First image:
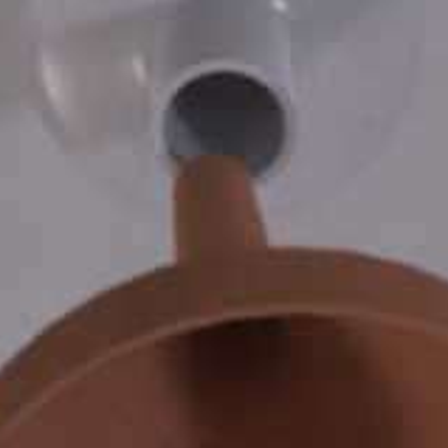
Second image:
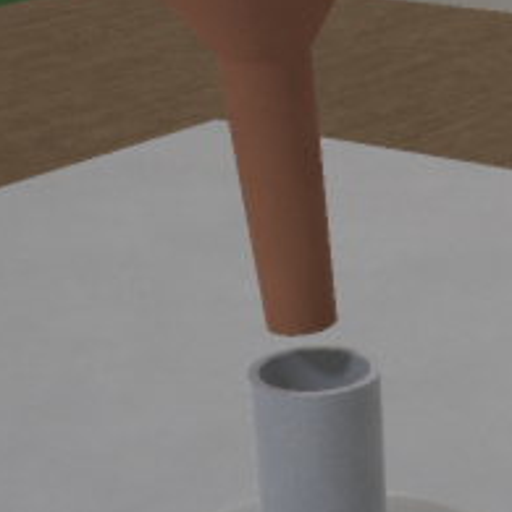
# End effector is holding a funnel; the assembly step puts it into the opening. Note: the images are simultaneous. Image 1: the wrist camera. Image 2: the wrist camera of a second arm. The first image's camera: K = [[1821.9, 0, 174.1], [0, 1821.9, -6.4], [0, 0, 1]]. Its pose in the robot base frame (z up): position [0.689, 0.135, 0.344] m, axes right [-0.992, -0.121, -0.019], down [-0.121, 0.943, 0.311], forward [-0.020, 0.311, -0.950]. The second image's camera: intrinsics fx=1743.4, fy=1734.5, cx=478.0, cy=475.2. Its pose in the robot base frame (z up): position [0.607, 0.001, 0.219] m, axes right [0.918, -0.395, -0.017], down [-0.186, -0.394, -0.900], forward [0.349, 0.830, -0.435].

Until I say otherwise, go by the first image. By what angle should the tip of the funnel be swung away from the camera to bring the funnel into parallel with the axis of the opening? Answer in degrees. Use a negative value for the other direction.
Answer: 1
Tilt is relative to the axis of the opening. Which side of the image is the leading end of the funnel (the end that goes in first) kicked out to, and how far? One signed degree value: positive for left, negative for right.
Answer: 4°
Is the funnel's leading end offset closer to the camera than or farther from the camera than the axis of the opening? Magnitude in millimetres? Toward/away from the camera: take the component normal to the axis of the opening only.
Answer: 6.7 mm farther
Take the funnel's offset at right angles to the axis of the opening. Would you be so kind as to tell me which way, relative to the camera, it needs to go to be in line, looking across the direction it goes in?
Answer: Toward the camera
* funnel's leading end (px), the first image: (212, 191)
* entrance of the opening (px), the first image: (224, 128)
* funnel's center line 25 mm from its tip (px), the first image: (227, 282)
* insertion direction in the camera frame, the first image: [0.02, -0.31, 0.95]
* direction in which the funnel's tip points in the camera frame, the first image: [-0.05, -0.32, 0.94]
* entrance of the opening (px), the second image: (314, 369)
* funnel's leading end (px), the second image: (302, 322)
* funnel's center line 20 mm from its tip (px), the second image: (283, 191)
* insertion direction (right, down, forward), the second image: [0.02, 0.90, 0.43]
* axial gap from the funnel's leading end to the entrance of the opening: 4.8 mm
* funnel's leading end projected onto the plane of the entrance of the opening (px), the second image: (304, 353)
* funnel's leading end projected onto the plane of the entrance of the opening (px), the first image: (212, 175)
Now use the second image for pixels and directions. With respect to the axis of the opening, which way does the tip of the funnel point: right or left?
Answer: right
